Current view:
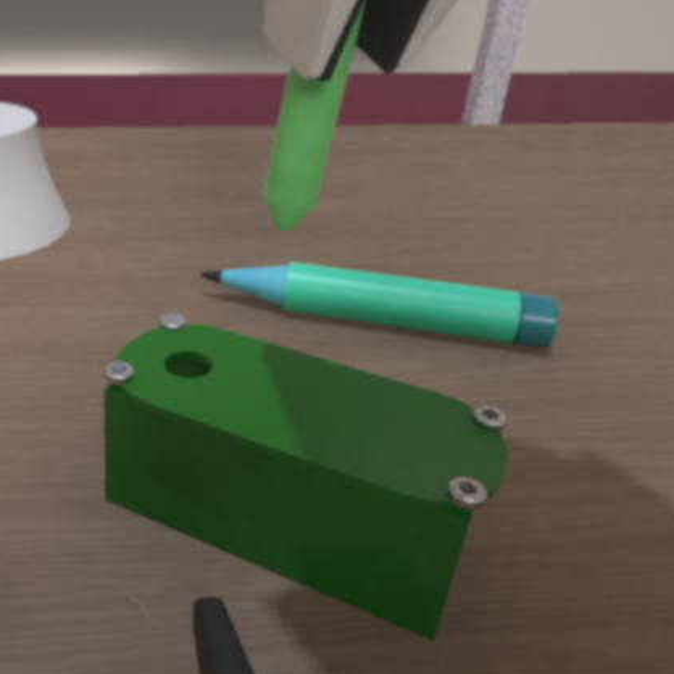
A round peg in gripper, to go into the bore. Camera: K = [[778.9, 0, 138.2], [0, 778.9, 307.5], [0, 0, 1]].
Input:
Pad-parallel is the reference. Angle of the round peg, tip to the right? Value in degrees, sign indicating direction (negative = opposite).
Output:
-8

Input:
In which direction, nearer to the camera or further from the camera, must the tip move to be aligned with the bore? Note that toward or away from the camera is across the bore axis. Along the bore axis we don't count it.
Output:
nearer

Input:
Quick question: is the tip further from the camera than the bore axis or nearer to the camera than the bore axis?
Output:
further

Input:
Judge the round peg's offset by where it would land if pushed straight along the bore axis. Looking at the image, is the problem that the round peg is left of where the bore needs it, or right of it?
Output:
It's right of it.

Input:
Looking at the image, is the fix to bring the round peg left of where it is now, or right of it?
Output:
The fix is to bring it left.

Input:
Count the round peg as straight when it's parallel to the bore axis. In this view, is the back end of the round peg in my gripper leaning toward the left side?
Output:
No
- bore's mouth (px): [188, 364]
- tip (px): [282, 228]
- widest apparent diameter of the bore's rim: 49 px
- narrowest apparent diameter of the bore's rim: 27 px
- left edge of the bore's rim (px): [164, 362]
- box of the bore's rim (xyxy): [164, 351, 212, 378]
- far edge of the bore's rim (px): [190, 351]
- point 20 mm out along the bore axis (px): [192, 290]
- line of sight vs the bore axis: 56°
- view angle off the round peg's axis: 72°
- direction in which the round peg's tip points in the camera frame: [-0.14, 0.89, 0.43]
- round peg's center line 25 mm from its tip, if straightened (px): [295, 113]
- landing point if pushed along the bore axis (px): [267, 364]
